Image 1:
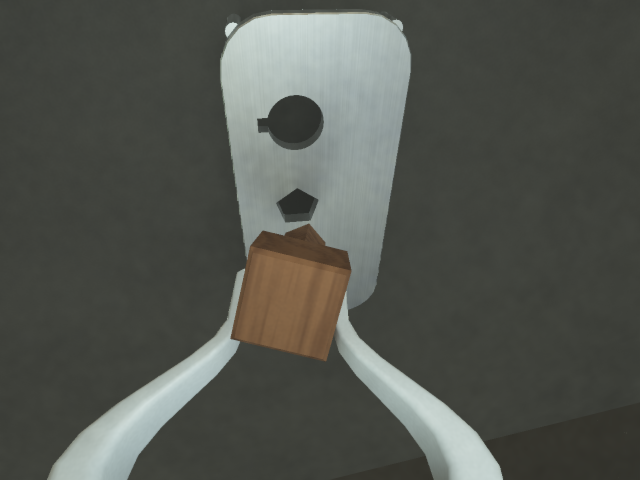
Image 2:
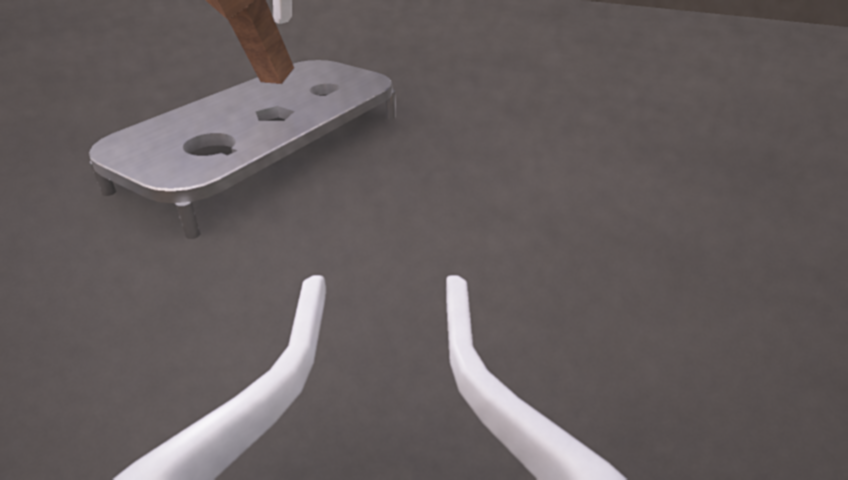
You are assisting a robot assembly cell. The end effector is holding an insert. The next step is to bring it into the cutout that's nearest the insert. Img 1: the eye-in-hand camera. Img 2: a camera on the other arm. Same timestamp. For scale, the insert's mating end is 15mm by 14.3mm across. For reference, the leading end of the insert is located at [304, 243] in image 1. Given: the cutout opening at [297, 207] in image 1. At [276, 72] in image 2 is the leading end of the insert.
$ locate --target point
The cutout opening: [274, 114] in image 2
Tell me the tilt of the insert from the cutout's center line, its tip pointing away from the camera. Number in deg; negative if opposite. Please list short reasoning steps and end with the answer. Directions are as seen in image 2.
If it were straight, the insert would be seen about 71° from end-on
It's seen about 46° from end-on
Its tail end leans 71 - 46 = 25° nearer to the camera, so its tip points further from the camera
Final answer: +25
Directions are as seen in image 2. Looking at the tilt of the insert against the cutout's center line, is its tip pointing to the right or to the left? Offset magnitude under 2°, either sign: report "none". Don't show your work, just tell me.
right
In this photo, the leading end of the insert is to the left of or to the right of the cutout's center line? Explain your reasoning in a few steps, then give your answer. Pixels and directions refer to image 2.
Tip at [276, 72], cutout at [274, 114]
Gap along the axis ≈ 16.3 mm
Pushed straight in, it lands at [281, 109]
Its miss has a component of 8.0 px to the right
Scale that way ≈ 2.4 px/mm
Offset = 8.0 / 2.4 = 3.3 mm
Final answer: right
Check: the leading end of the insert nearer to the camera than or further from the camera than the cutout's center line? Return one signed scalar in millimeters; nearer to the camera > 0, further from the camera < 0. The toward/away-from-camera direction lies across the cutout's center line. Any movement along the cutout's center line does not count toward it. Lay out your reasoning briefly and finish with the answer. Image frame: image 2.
Image 2: tip at [276, 72], cutout at [274, 114]
Image 1: tip at [304, 243], cutout at [297, 207]
Let g be the gap along the axis, d the offset away from image 2's camera, and s the offset to the right in image 2
s ≈ 3.3 mm
In image 2 it looks 16.4 mm out along the axis: 0.92 g + 0.4 d = 16.4
In image 1 it looks -0.2 mm across the axis (right is positive): 0.64 d - 0.77 s = -0.2
Solving: g = 16.2 mm, d = 3.7 mm
Final answer: -3.7
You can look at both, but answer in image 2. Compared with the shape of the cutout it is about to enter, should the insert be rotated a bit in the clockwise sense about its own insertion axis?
No
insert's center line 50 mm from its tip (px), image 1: [292, 291]
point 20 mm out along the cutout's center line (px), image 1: [303, 239]
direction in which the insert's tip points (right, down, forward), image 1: [0.03, -0.22, 0.97]
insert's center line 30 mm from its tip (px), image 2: [249, 14]
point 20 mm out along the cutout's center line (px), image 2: [267, 67]
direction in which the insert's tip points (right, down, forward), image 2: [0.09, 0.42, 0.90]
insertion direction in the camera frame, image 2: [-0.03, 0.80, 0.60]
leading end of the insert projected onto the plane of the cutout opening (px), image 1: [299, 217]
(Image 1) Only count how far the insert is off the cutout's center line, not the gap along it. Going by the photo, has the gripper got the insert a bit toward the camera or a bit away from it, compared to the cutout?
A bit away from the camera, 5.0 mm.
